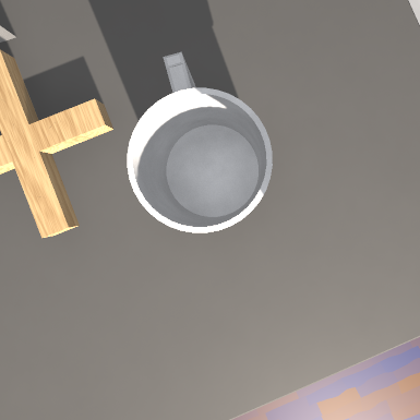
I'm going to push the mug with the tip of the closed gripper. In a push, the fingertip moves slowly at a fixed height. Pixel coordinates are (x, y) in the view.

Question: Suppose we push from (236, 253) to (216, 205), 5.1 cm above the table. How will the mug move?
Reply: It slides along with almost no turn.
